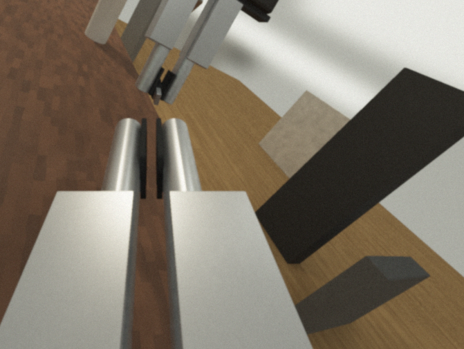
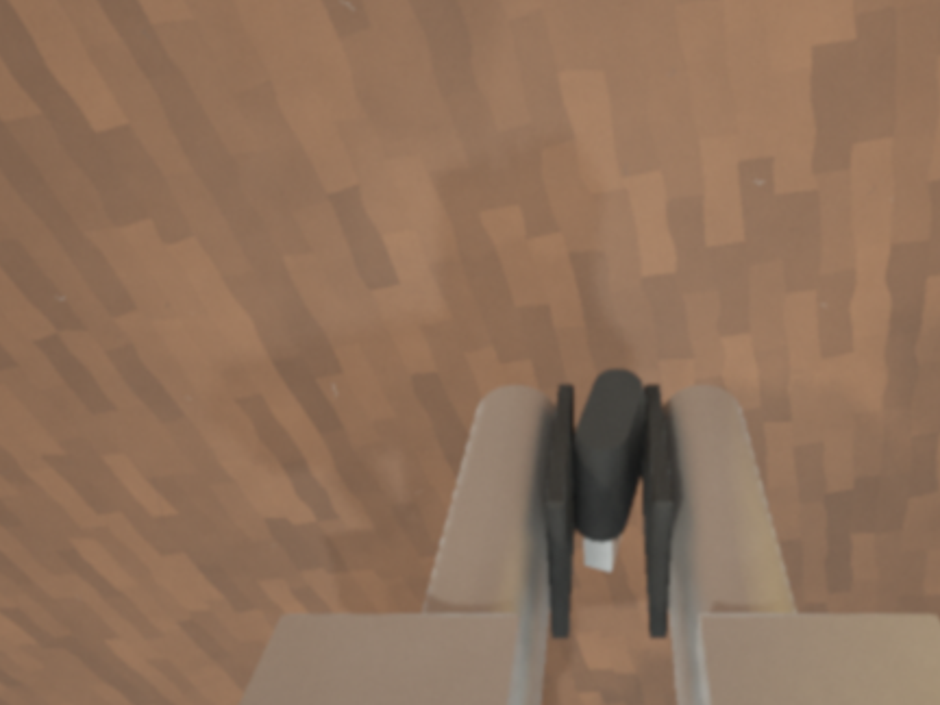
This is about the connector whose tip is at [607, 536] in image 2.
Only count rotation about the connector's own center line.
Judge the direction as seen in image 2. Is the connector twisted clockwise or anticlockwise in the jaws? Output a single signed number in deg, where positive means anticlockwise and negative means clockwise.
-16
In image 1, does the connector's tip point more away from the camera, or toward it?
Toward
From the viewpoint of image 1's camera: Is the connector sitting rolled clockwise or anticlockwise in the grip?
Anticlockwise
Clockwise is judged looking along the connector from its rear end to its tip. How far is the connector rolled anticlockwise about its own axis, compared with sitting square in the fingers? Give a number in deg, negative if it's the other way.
-16
